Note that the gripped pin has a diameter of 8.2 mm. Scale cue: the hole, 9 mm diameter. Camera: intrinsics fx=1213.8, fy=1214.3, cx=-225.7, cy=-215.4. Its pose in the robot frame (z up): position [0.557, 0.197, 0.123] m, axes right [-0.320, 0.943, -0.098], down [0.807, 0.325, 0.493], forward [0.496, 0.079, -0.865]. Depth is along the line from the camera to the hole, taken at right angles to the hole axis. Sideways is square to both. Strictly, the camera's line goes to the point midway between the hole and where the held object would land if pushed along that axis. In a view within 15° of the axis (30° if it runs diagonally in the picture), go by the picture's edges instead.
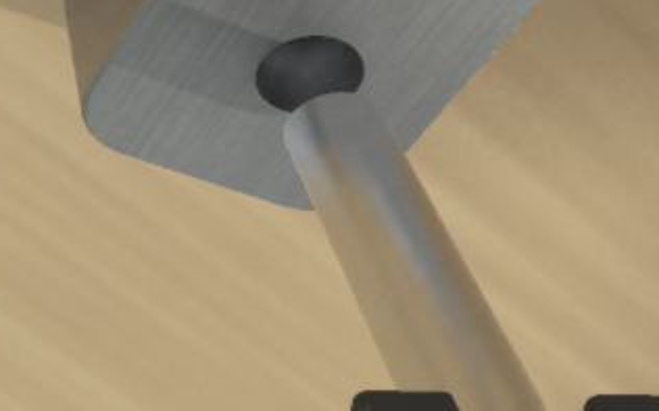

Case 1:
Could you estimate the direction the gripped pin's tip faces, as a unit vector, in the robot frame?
[0.02, -0.07, -1.00]
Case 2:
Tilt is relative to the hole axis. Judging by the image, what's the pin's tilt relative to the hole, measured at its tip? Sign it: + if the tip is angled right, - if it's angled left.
-4°
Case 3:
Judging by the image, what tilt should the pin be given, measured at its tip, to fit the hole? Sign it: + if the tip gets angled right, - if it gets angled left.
4°
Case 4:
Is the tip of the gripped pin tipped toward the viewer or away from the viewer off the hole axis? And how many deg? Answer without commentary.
toward, 2°
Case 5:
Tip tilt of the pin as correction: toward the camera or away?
As correction, the tip should be tilted 2° away from the camera.
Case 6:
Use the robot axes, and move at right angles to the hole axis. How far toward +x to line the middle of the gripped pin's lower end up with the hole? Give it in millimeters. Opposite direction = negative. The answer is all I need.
-1.9
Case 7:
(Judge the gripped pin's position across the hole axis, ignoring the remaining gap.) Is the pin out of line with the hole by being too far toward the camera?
No
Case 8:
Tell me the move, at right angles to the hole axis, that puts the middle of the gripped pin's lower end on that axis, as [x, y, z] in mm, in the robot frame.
[-1.9, -2.2, 0.0]
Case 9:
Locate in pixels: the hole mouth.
(309,75)
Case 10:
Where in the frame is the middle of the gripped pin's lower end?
(332,127)
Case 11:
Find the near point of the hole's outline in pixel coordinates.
(294,38)
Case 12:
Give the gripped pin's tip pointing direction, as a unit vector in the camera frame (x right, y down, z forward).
[0.02, -0.50, 0.86]
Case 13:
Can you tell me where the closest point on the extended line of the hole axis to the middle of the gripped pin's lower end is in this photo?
(321,104)
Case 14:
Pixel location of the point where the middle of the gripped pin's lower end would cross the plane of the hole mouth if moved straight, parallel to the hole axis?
(320,98)
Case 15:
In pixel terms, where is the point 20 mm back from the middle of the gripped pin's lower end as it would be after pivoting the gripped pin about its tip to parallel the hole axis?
(417,336)
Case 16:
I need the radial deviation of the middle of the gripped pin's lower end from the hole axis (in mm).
2.9 mm
